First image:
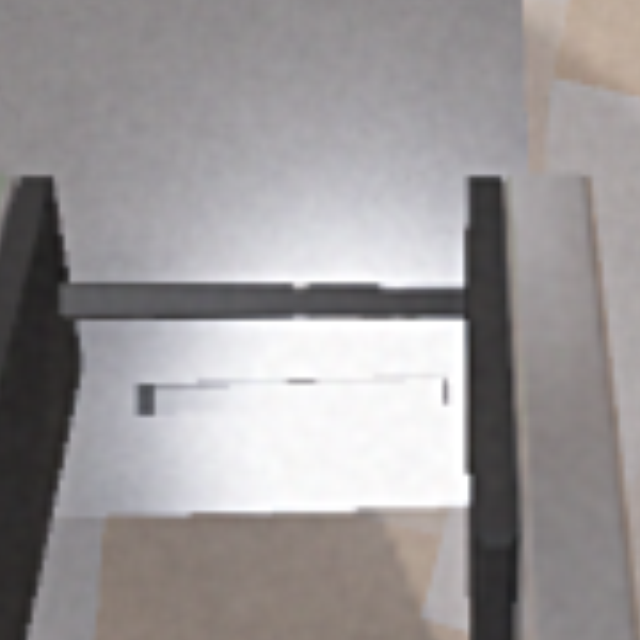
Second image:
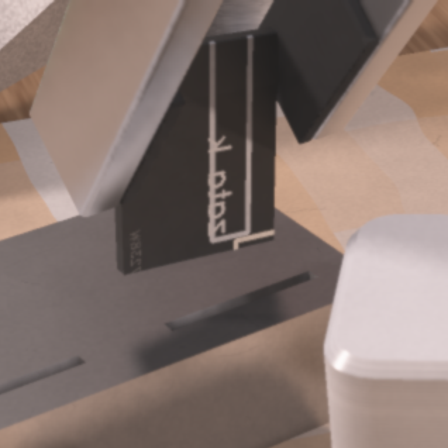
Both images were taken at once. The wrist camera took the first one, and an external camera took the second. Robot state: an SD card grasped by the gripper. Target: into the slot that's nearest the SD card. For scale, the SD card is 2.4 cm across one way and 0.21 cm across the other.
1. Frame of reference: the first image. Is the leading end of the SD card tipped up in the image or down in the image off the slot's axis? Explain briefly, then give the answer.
Leading end at (249, 306)
30 mm back along its center line: (265, 301)
If it were straight, that would be at (217, 275)
The difference has a component of 25.6 px down in the image
At about 16.84 px/mm, that's 25.6 / 16.84 = 1.5 mm
Its rear end leans asin(1.5 / 30) = 3° that way, so its leading end points up in the image
Answer: Up
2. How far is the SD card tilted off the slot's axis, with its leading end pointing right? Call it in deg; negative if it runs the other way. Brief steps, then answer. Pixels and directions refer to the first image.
Leading end at (249, 306)
30 mm back along its center line: (265, 301)
If it were straight, that would be at (217, 275)
The difference has a component of 48.2 px right
At about 16.93 px/mm, that's 48.2 / 16.93 = 2.8 mm
Its rear end leans asin(2.8 / 30) = 5° that way, so its leading end points left
Answer: -5
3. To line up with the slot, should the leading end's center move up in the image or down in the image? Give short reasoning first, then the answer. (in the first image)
Leading end at (249, 306), slot at (293, 395)
Gap along the axis ≈ 5.4 mm
Pushed straight in, it lands at (253, 311)
Its miss has a component of 84.3 px up in the image
Scale that way ≈ 12.84 px/mm
Offset = 84.3 / 12.84 = 6.6 mm
Answer: Down
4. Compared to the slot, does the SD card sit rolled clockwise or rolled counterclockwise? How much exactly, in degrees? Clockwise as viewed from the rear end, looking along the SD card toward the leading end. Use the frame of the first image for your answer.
Clockwise, 2°
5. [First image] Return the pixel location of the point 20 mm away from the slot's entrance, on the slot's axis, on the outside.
(281, 391)
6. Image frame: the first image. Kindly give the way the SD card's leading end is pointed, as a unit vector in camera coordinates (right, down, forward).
[-0.13, 0.00, 0.99]
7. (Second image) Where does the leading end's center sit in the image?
(197, 255)
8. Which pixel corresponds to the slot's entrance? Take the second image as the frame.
(242, 299)
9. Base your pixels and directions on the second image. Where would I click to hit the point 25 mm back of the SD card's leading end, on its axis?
(196, 91)
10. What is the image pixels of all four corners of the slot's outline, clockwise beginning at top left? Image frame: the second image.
(163, 323), (309, 270), (318, 277), (172, 330)
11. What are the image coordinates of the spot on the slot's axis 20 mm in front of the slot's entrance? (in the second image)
(228, 173)
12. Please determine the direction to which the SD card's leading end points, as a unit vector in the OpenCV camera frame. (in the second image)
[-0.12, 0.79, 0.60]
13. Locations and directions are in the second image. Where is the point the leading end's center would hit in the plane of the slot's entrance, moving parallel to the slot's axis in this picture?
(201, 288)
